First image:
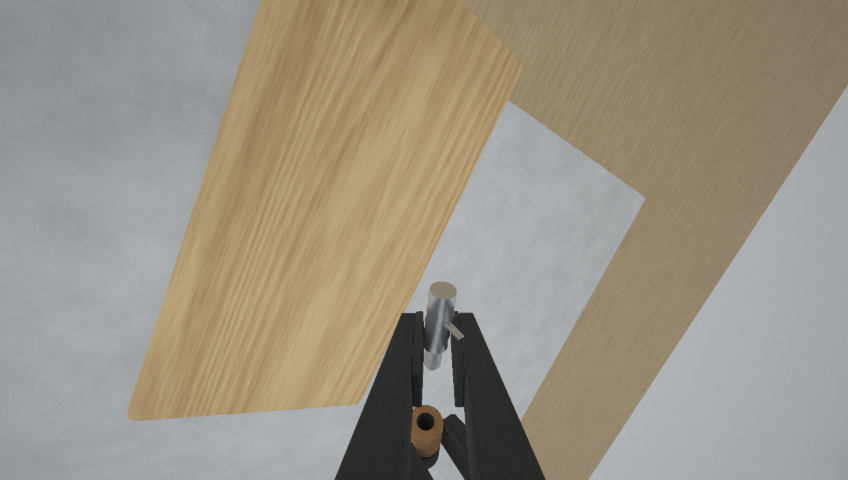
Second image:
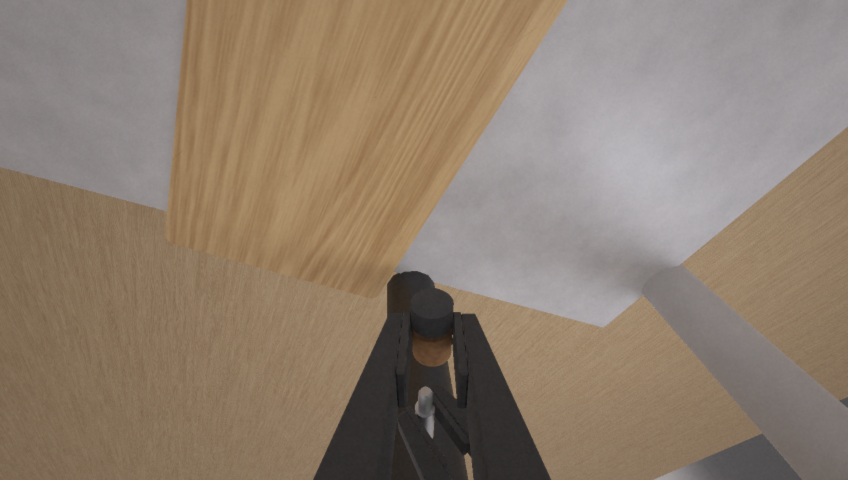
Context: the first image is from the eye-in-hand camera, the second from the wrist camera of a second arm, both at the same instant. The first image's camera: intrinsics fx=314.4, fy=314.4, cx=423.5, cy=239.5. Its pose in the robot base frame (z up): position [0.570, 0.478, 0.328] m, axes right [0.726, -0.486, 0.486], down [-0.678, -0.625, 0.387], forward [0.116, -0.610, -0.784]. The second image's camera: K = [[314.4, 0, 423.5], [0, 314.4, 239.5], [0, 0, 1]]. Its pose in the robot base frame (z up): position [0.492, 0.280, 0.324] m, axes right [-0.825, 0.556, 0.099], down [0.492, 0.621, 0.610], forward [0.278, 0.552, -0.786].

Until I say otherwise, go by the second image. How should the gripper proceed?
Move the held piece 2.5 mm to the right and 2.5 mm nearer to the camera. Then push it straight in.
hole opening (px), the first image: (425, 421)
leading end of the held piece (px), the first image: (431, 365)
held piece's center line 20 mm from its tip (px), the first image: (438, 323)
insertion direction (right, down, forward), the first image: [-0.05, 0.85, 0.52]
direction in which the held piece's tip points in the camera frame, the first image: [-0.09, 0.85, 0.52]
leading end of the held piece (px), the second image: (425, 391)
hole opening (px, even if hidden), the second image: (432, 350)
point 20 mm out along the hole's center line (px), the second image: (432, 385)
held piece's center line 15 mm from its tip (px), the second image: (424, 413)
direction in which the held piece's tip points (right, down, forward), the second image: [0.02, -0.86, -0.51]
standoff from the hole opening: 27.6 mm
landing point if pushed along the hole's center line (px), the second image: (424, 344)
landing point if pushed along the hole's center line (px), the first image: (427, 412)
